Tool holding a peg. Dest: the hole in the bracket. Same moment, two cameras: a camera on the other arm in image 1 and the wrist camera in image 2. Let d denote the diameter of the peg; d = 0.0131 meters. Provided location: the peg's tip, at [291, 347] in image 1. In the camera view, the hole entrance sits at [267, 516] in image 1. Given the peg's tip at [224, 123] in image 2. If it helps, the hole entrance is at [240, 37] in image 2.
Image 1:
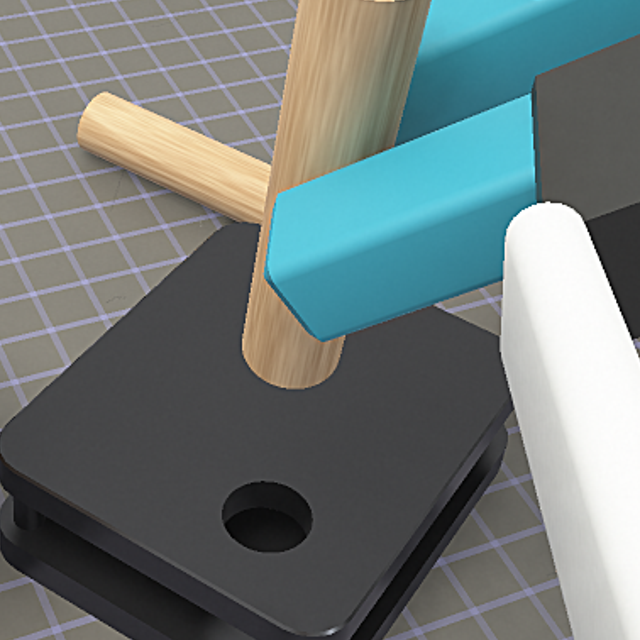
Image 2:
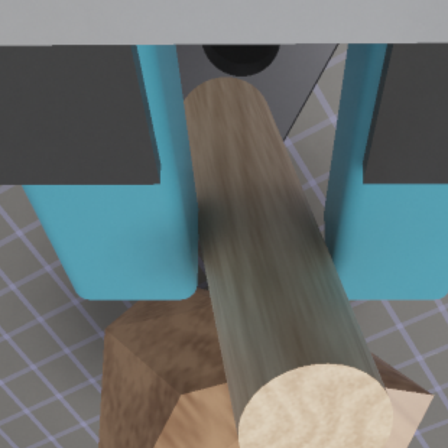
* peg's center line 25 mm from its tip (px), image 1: [316, 229]
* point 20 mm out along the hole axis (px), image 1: [280, 423]
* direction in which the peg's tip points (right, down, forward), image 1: [-0.11, 0.62, 0.78]
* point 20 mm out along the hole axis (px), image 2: [232, 82]
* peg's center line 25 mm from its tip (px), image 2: [247, 201]
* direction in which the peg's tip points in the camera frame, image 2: [-0.12, -0.56, 0.82]
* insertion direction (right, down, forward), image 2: [0.07, -0.59, 0.80]
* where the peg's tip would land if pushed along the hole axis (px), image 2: [240, 38]
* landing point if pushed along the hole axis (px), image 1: [266, 516]
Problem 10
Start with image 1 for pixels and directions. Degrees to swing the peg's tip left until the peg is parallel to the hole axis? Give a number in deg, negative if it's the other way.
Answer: -2
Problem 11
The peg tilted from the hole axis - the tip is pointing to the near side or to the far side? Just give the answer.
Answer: far side
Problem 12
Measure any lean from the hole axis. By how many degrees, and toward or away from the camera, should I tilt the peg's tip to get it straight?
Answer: 11 degrees, toward the camera.
